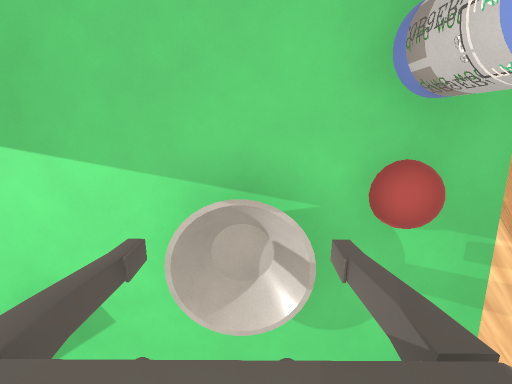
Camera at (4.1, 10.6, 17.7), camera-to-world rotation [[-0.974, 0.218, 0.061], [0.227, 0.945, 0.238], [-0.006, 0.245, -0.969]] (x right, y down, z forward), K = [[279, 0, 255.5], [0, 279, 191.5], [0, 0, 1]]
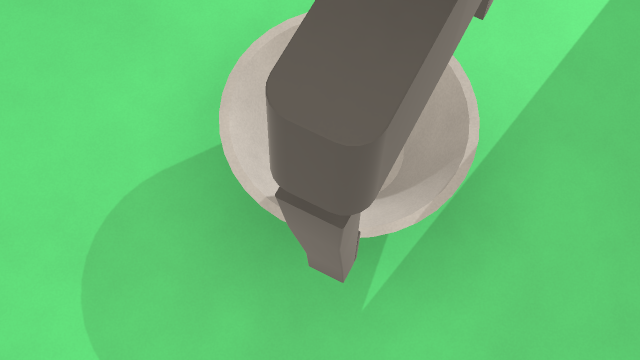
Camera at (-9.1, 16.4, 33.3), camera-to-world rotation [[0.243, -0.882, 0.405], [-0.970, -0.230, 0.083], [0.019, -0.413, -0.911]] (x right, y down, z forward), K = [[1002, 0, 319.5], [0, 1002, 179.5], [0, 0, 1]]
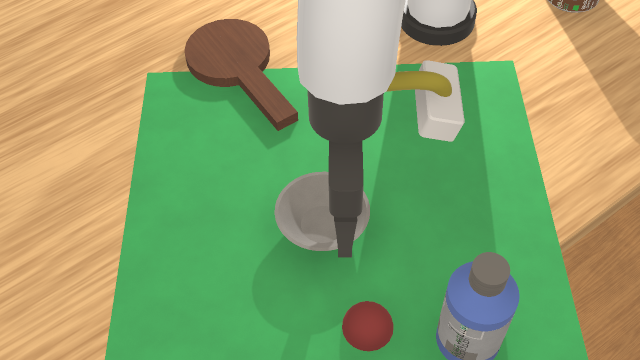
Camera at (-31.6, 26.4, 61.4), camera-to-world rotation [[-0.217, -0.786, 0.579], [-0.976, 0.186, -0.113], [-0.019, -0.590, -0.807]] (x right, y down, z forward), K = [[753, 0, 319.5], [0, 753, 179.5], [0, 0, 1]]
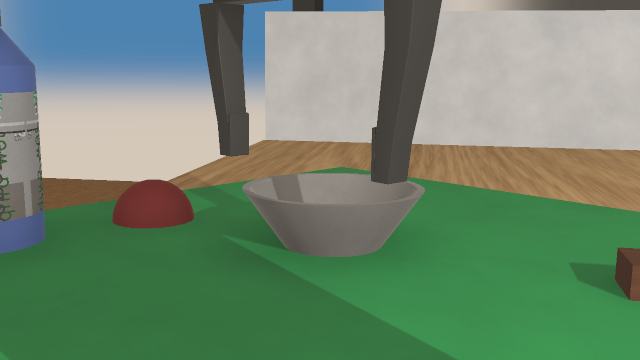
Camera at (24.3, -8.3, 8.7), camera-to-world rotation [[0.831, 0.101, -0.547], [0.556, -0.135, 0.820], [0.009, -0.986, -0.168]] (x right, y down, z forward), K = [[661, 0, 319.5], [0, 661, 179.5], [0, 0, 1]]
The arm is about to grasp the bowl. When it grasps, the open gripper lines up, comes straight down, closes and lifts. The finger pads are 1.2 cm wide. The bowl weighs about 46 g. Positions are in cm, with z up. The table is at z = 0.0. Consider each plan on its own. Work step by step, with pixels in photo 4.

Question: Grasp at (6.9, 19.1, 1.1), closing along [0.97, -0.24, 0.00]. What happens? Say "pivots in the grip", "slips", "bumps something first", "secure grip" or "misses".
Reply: Open fingertips: (273, 204) and (409, 239)
Their height above the table: 1.1 cm
Way in: clear.
The fingers overlap it by 1.8 cm from their tips.
Width at the pads: 8.8 cm
Once gripped, the pads press on it head-on.
Weight: about 46 g
Center of mass: (332, 218), 0.4 cm horizontally from the middle of where it's gripped
The pads can hold that.
Answer: secure grip

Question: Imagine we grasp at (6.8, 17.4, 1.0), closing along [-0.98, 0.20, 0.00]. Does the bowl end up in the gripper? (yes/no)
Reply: Open fingertips: (250, 212) and (393, 249)
Their height above the table: 1.0 cm
Way in: clear.
The fingers overlap it by 1.9 cm from their tips.
Width at the pads: 8.6 cm
Once gripped, the pads press on it about 10° from head-on.
Weight: about 46 g
Center of mass: (332, 218), 1.4 cm horizontally from the middle of where it's gripped
The pads can hold that.
Answer: yes

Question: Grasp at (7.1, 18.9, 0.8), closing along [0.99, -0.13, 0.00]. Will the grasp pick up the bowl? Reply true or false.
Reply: Open fingertips: (265, 212) and (417, 245)
Their height above the table: 0.8 cm
Way in: clear.
The fingers overlap it by 2.1 cm from their tips.
Width at the pads: 8.9 cm
Once gripped, the pads press on it head-on.
Weight: about 46 g
Center of mass: (332, 218), 0.1 cm horizontally from the middle of where it's gripped
The pads can hold that.
Answer: true

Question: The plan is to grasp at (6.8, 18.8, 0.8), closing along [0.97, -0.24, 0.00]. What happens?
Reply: Open fingertips: (269, 211) and (404, 247)
Their height above the table: 0.8 cm
Way in: clear.
The fingers overlap it by 2.1 cm from their tips.
Width at the pads: 8.8 cm
Once gripped, the pads press on it head-on.
Weight: about 46 g
Center of mass: (332, 218), 0.1 cm horizontally from the middle of where it's gripped
The pads can hold that.
Answer: It's held firmly, and lifts cleanly.
